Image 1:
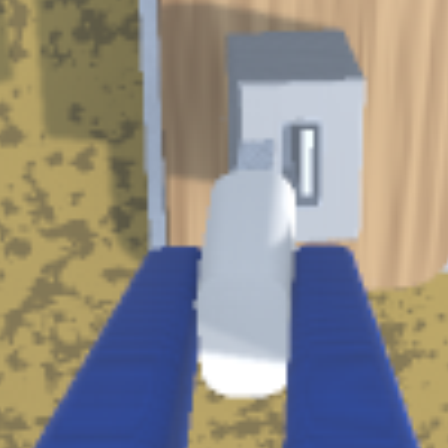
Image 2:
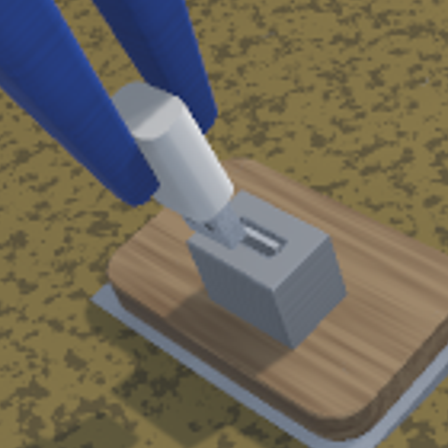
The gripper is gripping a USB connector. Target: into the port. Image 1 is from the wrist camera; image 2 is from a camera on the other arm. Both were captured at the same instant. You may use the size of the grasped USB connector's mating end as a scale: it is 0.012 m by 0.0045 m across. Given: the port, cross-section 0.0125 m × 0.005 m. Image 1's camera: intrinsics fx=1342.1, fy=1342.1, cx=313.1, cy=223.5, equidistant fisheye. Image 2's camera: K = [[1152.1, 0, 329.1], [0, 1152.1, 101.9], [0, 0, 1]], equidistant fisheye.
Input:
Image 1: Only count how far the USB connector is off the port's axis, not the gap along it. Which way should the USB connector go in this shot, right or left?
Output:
It should go right.
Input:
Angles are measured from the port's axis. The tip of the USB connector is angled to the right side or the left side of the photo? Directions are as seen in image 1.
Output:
It is angled to the right side.
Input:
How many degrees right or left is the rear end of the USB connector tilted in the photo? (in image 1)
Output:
8° left.
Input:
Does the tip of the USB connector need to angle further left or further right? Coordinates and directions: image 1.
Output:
Further left
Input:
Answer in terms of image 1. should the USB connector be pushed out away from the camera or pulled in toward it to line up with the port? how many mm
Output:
pushed out away from the camera, 2.9 mm
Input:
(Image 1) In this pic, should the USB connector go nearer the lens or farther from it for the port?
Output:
Farther
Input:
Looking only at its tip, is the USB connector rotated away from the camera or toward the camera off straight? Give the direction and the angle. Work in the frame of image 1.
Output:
Away from the camera, 2°
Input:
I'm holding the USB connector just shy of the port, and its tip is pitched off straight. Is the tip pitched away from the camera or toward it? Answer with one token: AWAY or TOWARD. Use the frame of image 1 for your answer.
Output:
AWAY
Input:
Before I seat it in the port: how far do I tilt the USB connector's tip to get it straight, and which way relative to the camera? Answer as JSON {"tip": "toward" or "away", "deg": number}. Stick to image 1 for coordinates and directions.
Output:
{"tip": "toward", "deg": 2}
